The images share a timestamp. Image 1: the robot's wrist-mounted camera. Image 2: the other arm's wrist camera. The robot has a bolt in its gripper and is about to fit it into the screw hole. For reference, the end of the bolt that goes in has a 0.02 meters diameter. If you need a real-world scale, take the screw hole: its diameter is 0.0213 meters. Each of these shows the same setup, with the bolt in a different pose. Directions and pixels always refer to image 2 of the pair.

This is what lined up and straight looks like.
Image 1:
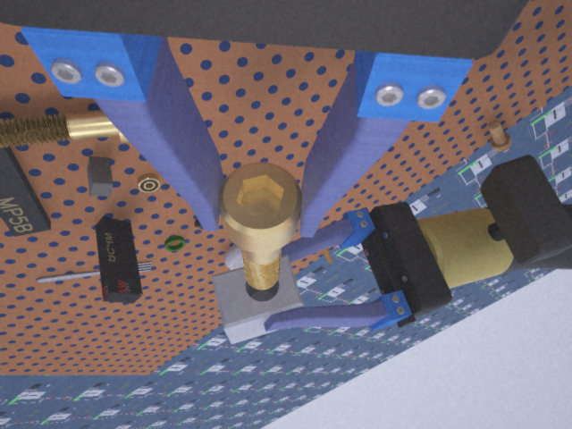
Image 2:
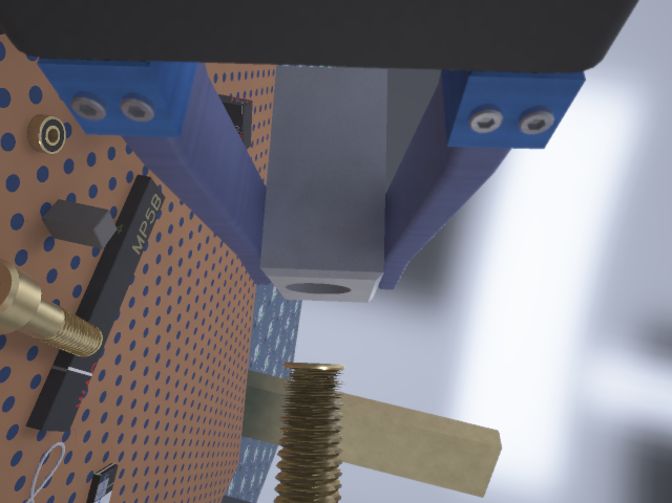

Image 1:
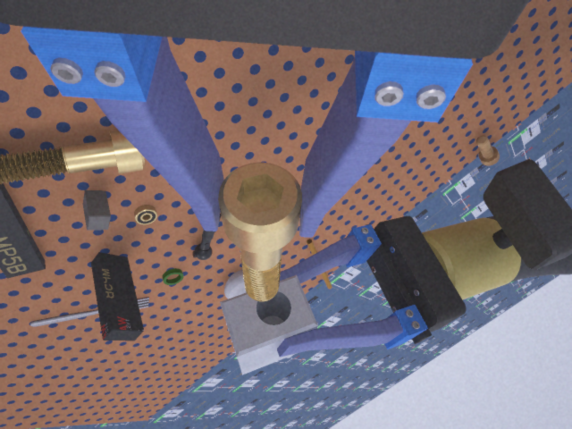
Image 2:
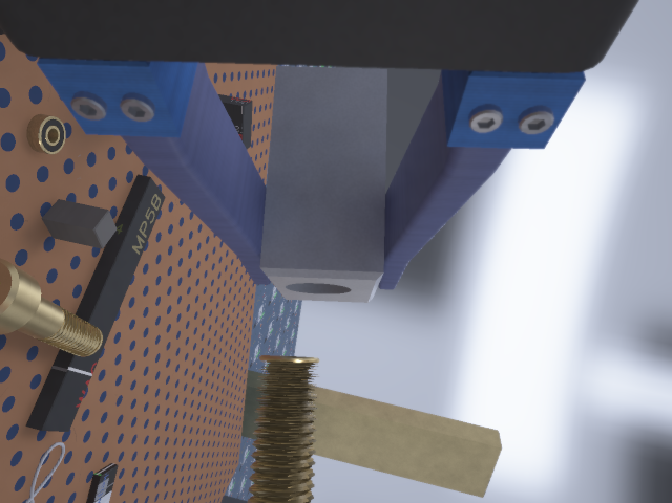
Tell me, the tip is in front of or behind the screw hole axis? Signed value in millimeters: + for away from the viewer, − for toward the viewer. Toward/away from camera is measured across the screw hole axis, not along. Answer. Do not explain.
5
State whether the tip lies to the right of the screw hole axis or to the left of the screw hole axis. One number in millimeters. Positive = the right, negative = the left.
-8
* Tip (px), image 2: (289, 356)

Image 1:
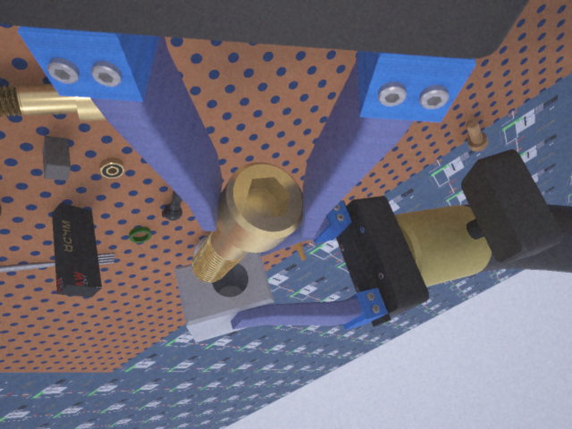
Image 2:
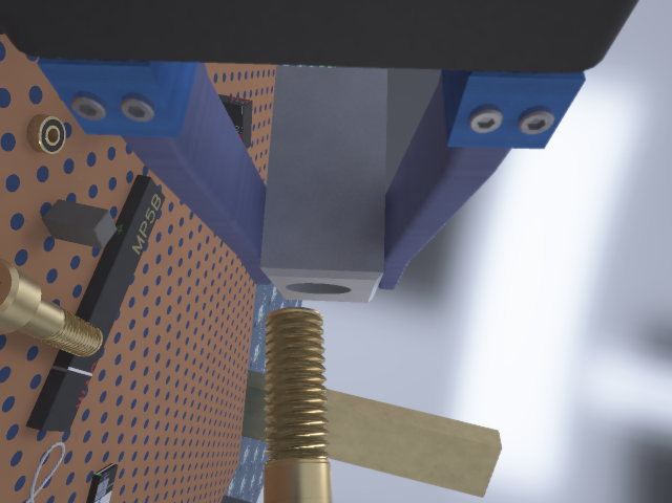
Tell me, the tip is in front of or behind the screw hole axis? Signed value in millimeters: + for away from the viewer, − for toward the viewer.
11
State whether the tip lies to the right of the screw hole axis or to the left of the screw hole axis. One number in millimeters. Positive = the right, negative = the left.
-7
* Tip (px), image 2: (294, 317)

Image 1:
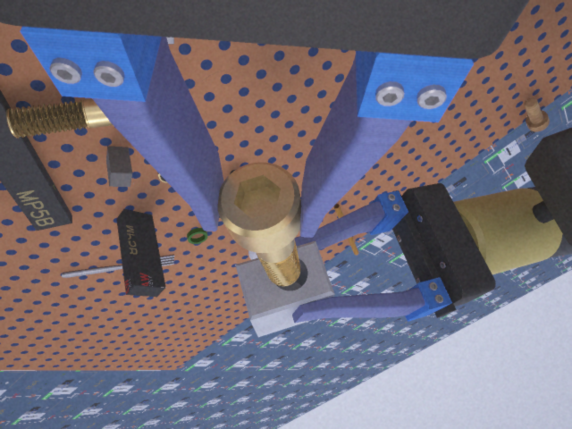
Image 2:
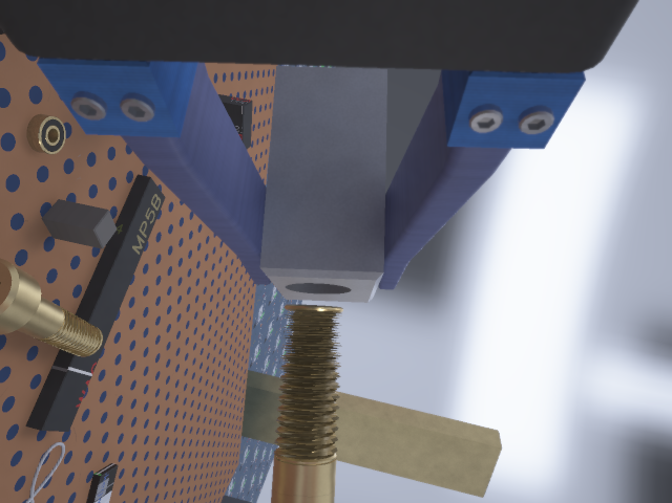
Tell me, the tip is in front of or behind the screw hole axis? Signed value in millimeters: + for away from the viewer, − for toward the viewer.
3
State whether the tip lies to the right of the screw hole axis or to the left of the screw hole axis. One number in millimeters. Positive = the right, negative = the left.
-1
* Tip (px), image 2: (314, 306)

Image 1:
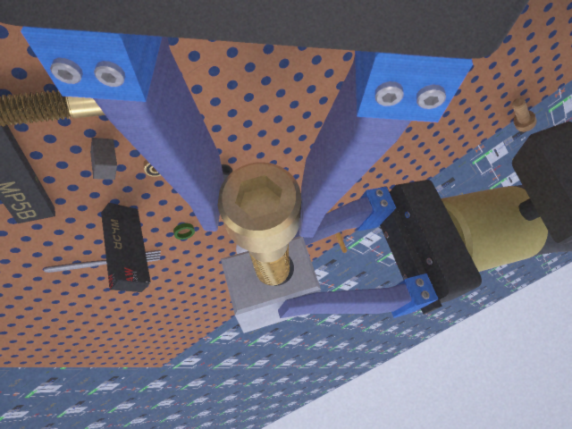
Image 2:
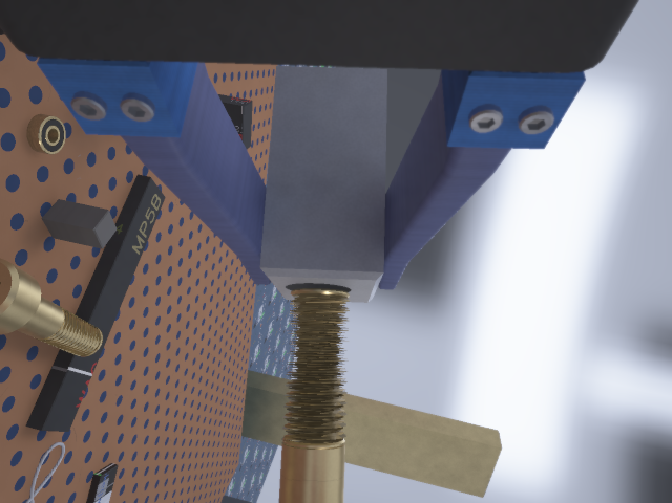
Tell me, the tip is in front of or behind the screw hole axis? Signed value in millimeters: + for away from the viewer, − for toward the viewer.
2
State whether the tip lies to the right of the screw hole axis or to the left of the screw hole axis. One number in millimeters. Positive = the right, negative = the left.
1
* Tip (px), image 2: (320, 291)

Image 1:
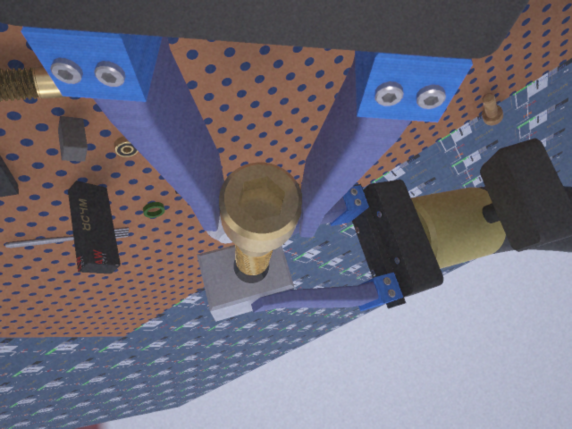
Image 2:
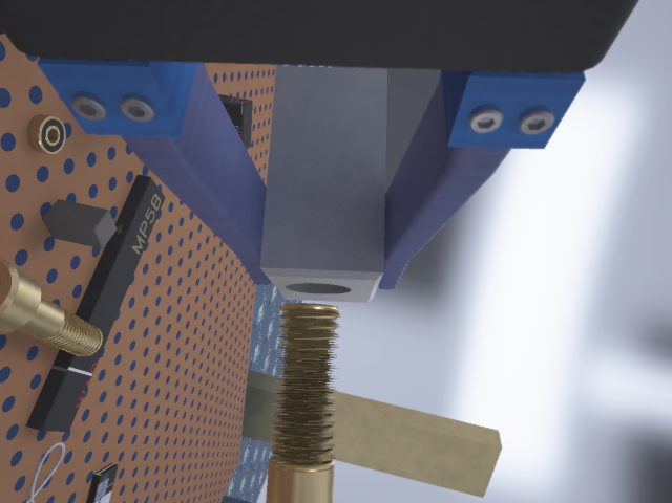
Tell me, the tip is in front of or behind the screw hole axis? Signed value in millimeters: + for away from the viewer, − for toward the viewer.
-1
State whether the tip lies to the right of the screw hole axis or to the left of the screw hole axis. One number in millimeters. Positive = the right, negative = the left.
-2
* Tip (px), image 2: (310, 306)
